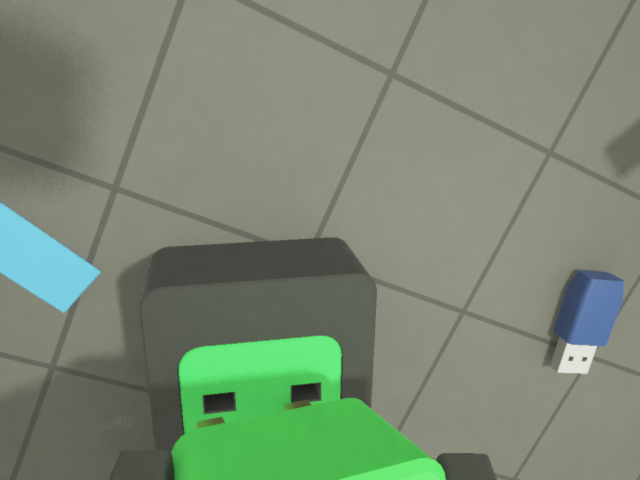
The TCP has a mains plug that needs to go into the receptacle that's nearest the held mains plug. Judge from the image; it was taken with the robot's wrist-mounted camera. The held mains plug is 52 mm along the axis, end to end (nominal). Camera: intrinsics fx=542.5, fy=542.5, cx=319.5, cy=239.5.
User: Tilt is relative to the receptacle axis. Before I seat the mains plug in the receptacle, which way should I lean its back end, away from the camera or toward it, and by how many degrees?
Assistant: Away from the camera, by 13 degrees.
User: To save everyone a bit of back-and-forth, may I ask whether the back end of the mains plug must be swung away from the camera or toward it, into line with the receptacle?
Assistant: Away
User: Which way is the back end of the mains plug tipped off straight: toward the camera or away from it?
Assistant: The back end is tipped toward the camera.
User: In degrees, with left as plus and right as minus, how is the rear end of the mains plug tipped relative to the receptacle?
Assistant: -12°
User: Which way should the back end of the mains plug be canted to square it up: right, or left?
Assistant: It should be canted left.
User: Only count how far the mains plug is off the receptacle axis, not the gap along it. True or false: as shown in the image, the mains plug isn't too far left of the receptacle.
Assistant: False
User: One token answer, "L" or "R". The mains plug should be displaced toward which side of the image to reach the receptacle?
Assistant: R
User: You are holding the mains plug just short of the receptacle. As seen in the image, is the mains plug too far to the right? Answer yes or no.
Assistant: No
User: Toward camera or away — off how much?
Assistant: 3 mm away from the camera.
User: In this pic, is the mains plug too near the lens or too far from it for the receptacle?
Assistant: Too far
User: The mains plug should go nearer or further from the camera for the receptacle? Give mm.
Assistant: Nearer, 3 mm.
